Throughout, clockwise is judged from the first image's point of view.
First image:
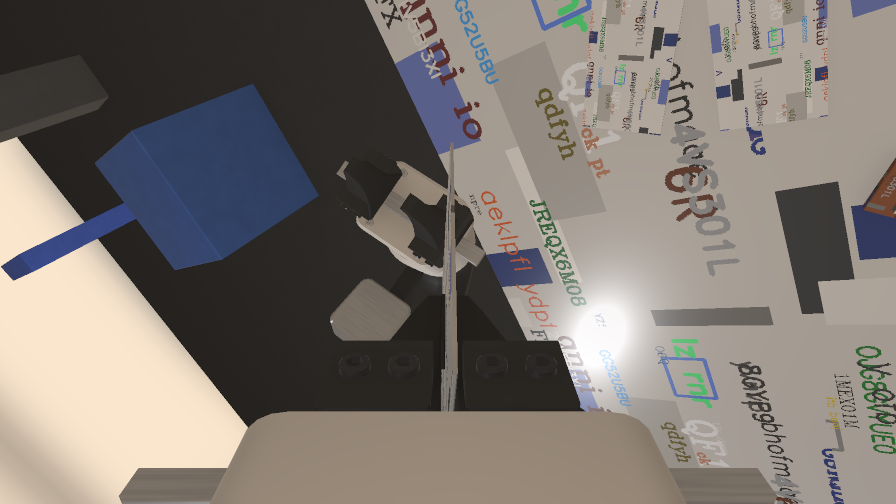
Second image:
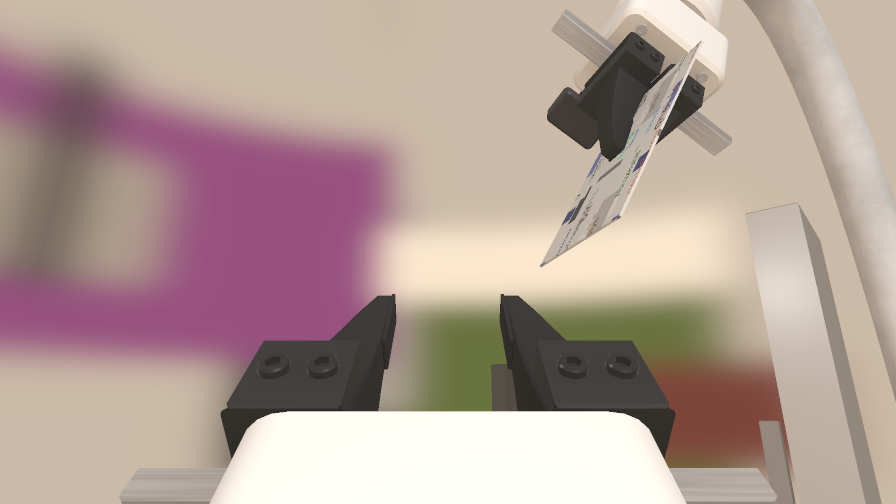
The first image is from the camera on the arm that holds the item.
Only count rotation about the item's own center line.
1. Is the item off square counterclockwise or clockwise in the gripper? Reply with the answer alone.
clockwise

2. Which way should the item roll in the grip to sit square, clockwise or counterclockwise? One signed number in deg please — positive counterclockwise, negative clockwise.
3

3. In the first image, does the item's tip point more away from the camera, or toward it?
away
